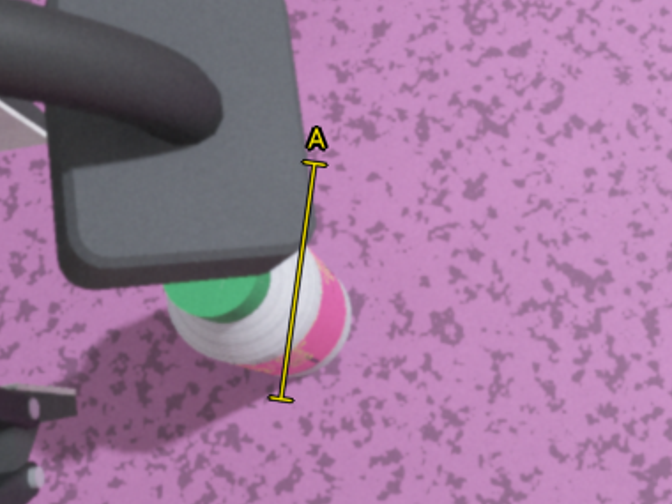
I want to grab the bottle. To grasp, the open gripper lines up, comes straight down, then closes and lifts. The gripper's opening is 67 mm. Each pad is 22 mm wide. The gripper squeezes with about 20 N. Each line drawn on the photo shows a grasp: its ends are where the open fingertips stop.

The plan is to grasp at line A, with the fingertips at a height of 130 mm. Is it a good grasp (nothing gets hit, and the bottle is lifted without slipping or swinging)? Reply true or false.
false
